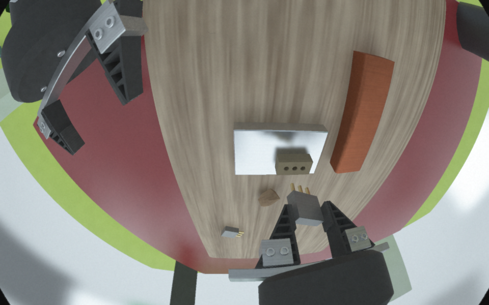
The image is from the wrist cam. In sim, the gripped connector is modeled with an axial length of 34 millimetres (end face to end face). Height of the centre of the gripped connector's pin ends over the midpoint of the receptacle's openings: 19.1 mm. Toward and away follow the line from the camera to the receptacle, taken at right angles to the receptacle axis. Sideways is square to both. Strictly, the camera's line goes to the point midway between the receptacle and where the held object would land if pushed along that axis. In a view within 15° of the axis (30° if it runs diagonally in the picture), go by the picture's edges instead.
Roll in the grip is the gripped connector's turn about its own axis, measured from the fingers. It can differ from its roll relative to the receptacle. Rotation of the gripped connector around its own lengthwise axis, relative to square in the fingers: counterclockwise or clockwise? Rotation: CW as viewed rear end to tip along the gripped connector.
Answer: clockwise

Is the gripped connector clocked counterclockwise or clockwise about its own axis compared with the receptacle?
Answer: clockwise

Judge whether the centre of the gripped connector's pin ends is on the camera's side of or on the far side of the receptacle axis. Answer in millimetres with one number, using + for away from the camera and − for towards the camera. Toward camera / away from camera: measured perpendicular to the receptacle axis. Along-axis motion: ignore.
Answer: 1.8

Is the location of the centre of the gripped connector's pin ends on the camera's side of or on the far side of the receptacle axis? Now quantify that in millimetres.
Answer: far side, 1.8 mm

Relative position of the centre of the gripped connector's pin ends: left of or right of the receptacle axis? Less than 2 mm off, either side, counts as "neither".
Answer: neither

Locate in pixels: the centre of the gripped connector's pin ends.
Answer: [299, 186]

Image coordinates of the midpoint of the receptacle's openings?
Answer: [294, 168]

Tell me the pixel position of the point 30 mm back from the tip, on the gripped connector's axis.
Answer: [307, 217]

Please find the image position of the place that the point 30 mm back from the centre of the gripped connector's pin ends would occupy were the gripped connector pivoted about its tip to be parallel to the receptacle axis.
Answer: [308, 217]

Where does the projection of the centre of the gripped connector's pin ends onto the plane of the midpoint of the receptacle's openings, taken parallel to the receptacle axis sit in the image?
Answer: [294, 170]
